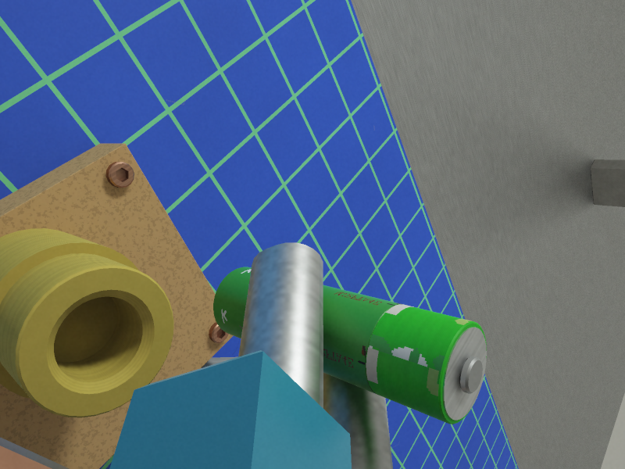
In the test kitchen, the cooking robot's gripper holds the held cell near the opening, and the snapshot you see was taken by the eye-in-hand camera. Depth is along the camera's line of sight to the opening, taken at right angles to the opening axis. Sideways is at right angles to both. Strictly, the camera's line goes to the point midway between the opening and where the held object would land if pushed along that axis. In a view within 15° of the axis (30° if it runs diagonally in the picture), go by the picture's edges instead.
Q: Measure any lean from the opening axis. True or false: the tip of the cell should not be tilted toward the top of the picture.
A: False

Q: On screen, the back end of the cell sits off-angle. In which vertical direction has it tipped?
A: Up

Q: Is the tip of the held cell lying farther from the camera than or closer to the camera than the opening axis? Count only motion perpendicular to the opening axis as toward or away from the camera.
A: farther

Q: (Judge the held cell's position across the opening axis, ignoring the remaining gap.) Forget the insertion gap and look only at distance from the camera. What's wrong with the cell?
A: Too far from the camera.

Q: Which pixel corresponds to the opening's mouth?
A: (104, 341)

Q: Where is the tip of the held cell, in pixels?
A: (240, 300)

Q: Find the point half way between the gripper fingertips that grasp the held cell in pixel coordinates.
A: (320, 300)

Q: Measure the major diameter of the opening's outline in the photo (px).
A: 97

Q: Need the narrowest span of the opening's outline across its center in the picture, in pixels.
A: 77

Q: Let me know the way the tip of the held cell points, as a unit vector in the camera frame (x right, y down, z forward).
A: [-0.74, -0.11, 0.67]

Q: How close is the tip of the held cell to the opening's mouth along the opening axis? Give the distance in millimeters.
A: 2.2 mm

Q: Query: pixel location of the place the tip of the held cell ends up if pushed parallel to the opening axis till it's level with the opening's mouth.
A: (234, 298)

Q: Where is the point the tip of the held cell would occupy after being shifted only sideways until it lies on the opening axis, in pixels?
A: (110, 345)

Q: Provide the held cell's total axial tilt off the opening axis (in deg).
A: 2
